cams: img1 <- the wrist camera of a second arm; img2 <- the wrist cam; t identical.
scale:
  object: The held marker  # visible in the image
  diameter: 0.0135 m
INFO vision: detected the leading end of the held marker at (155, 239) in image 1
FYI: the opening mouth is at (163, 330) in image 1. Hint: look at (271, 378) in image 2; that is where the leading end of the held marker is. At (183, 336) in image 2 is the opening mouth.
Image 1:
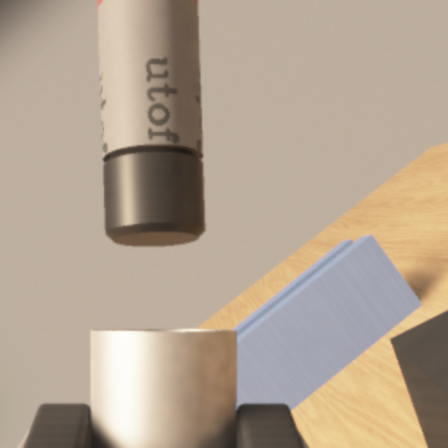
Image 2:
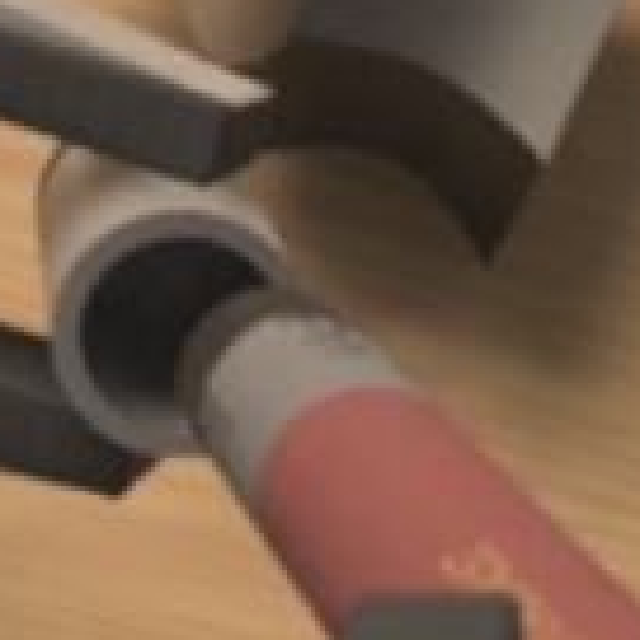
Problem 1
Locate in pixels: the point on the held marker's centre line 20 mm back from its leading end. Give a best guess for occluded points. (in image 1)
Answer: (150, 90)

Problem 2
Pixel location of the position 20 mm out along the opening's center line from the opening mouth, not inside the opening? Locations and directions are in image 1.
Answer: (163, 172)

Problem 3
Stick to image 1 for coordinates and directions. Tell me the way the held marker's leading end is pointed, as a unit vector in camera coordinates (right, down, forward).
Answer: [0.03, 1.00, 0.02]

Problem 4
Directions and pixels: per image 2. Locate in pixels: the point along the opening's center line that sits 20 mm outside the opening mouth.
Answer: (205, 402)

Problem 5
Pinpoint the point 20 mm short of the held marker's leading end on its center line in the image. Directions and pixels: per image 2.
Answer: (330, 450)

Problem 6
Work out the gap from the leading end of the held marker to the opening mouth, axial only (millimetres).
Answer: 12.0

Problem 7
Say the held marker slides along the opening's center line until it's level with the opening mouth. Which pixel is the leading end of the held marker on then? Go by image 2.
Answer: (254, 339)

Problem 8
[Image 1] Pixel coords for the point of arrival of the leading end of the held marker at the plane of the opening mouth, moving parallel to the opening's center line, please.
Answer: (155, 329)

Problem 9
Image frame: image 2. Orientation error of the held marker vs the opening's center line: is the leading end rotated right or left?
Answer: Left

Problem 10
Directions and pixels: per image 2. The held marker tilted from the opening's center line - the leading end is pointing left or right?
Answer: Left

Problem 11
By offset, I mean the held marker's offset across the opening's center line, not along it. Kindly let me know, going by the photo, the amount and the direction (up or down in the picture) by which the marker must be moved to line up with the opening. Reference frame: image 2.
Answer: Up, 0.6 mm

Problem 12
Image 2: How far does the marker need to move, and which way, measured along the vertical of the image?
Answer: 0.6 mm toward the top

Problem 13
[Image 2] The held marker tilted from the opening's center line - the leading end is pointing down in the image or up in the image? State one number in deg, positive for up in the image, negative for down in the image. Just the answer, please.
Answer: -0.2
